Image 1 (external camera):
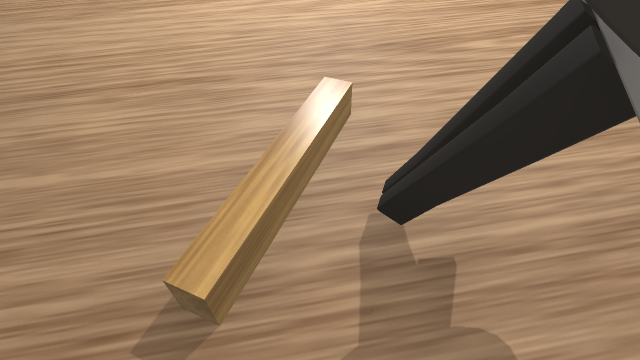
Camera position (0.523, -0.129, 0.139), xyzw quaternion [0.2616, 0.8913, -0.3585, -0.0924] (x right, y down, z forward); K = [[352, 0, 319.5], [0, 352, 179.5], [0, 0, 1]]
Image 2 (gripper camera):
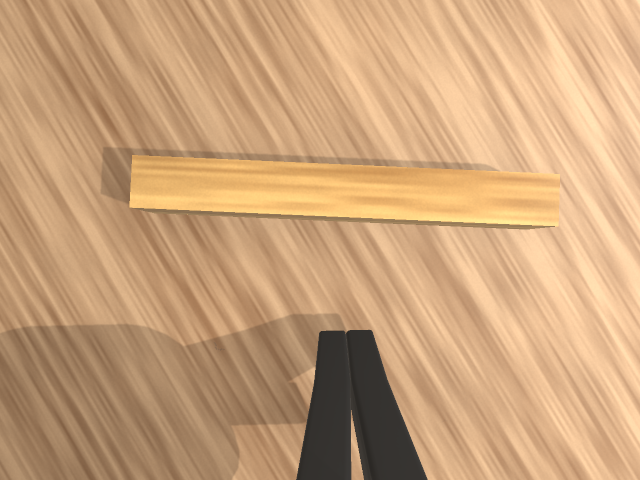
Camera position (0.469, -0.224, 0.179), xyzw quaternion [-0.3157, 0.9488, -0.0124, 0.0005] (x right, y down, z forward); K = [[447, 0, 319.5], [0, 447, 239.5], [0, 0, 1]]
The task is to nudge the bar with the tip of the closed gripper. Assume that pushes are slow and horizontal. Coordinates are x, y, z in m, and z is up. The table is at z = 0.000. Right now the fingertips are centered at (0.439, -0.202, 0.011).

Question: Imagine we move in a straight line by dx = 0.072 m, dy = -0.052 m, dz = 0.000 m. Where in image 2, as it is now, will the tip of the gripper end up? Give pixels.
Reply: (276, 120)

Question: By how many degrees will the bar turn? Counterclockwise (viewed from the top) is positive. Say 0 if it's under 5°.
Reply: -27

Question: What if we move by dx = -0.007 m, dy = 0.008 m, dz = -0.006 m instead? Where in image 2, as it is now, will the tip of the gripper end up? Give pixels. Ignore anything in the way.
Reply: (346, 369)

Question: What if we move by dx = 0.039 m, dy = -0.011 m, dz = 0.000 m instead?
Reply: (280, 258)

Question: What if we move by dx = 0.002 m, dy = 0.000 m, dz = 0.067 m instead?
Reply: (356, 402)
